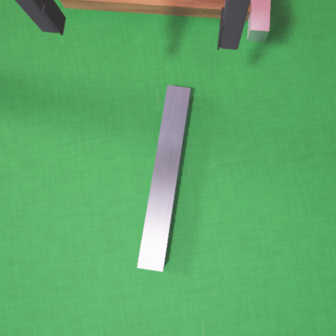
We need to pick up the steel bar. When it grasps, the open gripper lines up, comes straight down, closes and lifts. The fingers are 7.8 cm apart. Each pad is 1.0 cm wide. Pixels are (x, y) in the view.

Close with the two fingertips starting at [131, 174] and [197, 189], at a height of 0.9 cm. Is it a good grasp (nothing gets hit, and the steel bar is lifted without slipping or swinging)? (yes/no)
yes
